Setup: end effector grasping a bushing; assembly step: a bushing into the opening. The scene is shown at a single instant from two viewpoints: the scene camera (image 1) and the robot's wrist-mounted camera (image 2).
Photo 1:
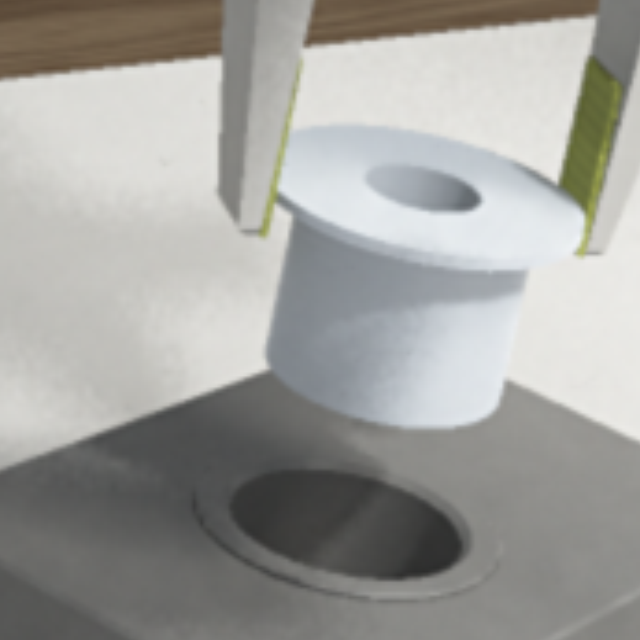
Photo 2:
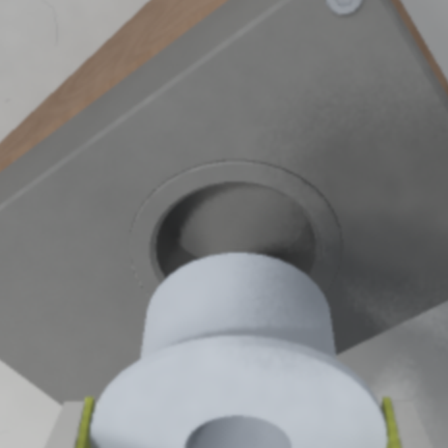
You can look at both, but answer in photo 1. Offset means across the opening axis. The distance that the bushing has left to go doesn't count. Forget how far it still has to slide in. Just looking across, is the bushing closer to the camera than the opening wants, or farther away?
closer
